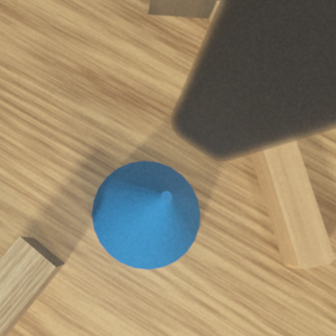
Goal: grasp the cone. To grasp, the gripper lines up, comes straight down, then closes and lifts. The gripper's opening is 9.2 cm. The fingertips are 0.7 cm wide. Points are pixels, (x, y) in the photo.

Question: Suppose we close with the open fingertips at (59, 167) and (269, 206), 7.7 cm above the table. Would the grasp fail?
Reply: Yes.
